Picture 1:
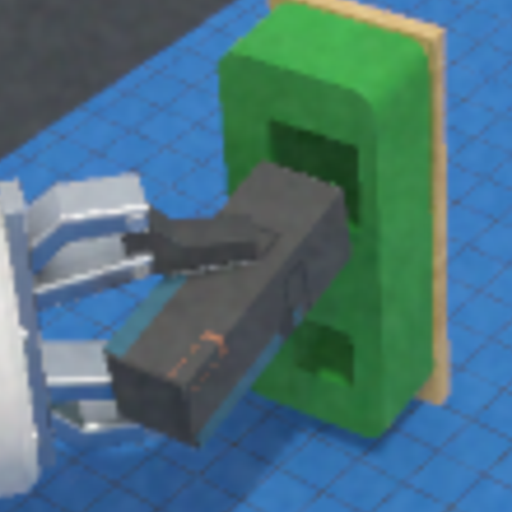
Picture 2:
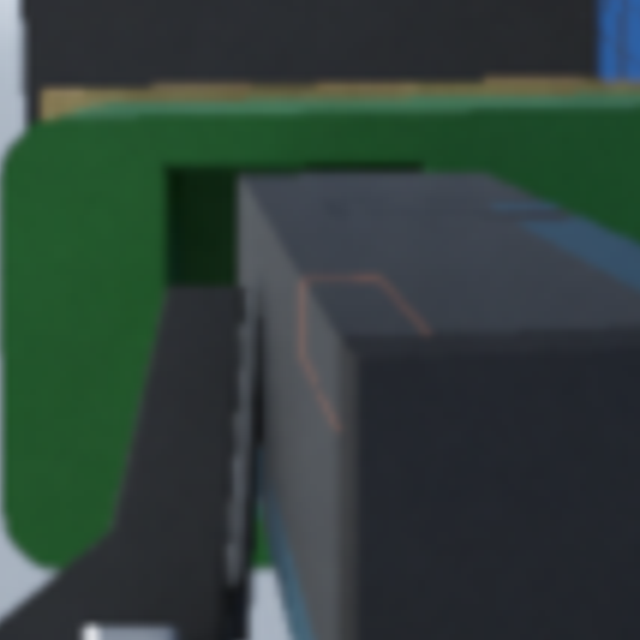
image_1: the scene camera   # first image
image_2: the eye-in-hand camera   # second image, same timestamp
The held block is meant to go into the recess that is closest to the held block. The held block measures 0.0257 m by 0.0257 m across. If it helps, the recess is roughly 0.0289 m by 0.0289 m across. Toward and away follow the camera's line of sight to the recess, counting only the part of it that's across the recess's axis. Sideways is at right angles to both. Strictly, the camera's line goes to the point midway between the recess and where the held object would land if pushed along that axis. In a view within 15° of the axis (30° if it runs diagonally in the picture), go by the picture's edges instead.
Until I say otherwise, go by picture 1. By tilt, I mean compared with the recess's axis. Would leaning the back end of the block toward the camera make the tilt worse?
No
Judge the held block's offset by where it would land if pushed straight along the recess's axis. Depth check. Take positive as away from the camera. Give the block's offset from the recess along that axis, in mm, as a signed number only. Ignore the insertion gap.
+5.1
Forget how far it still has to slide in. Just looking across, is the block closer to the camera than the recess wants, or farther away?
farther away
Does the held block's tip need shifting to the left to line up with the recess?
Yes
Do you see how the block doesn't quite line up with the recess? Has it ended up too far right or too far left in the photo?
It's ended up too far right.
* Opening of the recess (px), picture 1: (314, 175)
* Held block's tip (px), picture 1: (308, 205)
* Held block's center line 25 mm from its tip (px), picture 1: (259, 266)
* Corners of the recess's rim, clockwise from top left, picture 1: (266, 116), (358, 146), (361, 233), (271, 202)
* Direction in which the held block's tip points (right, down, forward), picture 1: [0.52, -0.62, 0.59]
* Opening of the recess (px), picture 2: (296, 295)
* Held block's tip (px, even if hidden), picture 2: (360, 294)
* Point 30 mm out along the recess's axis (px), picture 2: (281, 360)
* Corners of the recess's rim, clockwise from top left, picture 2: (162, 165), (425, 160), (431, 426), (166, 431)
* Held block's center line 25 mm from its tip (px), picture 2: (403, 349)
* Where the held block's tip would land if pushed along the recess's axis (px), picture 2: (360, 286)
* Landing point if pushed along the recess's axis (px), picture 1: (317, 196)
